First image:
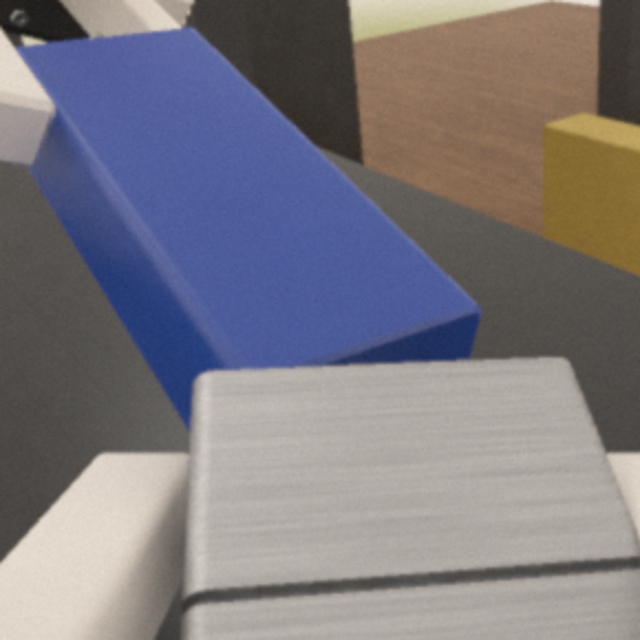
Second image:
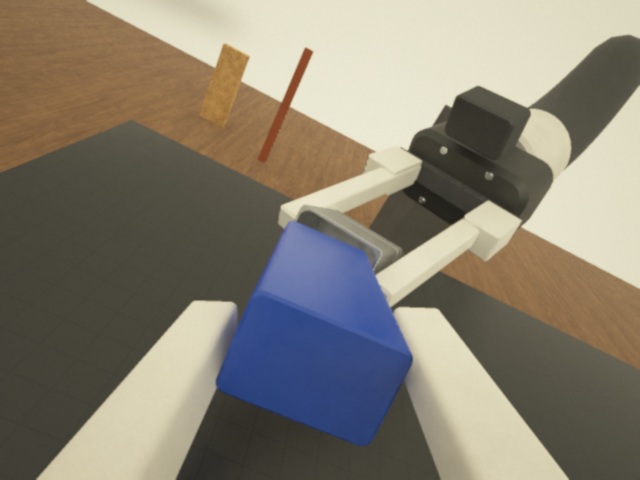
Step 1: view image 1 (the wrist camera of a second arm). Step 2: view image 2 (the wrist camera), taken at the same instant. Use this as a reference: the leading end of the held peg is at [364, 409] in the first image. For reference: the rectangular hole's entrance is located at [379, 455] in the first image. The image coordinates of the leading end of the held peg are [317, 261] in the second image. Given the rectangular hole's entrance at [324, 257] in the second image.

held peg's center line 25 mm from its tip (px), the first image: [278, 303]
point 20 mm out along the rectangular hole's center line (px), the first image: [363, 349]
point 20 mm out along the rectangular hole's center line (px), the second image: [306, 259]
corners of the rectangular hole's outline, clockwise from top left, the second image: [303, 206], [379, 252], [346, 310], [275, 261]
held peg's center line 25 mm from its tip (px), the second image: [316, 277]
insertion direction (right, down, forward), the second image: [0.40, 0.00, 0.92]
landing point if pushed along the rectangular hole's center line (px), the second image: [325, 260]
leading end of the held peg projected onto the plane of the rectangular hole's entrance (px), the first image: [372, 461]
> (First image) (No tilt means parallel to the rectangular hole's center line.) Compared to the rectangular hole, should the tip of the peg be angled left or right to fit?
Left.
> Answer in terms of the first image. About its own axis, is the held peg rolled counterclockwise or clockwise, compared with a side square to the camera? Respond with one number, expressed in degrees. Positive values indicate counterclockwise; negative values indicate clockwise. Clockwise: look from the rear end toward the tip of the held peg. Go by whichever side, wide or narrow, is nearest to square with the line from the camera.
32
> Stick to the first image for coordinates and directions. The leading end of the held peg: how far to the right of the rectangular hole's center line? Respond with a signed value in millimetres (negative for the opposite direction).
-1.1
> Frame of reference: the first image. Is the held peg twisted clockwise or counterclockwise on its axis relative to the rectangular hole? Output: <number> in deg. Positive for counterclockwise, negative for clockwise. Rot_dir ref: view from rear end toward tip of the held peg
4
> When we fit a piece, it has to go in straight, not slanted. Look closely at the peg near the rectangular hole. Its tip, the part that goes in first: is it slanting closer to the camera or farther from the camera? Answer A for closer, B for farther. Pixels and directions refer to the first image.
B
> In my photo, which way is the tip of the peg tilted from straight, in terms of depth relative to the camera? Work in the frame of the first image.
Away from the camera
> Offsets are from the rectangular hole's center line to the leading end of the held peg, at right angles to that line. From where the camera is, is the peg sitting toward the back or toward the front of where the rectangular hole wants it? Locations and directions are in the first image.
back
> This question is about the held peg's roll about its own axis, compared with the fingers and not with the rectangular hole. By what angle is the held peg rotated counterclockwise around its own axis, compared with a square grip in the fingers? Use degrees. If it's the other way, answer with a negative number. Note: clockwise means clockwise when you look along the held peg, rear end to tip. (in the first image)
-22
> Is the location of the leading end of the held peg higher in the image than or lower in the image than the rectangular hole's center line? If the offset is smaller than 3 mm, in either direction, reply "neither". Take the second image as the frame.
neither
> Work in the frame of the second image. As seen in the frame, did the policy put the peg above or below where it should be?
Below
